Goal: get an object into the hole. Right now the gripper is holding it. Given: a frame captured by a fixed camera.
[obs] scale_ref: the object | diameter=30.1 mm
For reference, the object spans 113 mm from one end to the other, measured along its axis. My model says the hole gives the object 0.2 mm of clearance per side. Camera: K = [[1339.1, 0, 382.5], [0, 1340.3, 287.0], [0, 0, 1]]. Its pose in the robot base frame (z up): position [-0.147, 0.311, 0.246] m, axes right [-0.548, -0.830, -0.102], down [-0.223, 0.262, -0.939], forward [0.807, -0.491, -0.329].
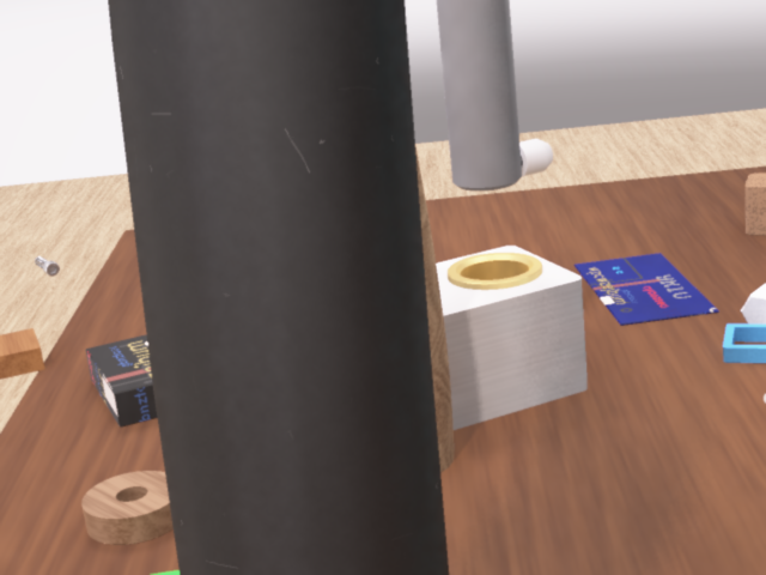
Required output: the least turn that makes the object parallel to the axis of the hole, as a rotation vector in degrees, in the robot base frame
[0, 0, 0]

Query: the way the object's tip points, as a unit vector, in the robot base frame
[0.00, 0.00, -1.00]

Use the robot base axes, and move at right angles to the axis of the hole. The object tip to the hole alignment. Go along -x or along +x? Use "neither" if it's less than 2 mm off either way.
neither

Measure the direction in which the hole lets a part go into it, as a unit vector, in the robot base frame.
[0.00, 0.00, -1.00]

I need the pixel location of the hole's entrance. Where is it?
x=494, y=267

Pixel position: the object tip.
x=487, y=182

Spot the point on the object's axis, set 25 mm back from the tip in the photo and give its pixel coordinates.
x=482, y=126

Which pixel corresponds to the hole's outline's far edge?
x=493, y=256

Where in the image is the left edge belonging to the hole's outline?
x=459, y=269

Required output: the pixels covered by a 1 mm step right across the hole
2.3

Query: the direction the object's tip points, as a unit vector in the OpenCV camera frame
[0.10, 0.94, 0.33]

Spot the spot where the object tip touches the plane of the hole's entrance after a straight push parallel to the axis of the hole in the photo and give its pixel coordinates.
x=494, y=267

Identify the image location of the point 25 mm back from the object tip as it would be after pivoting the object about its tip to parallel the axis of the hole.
x=483, y=125

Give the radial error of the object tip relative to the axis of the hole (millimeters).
0.1
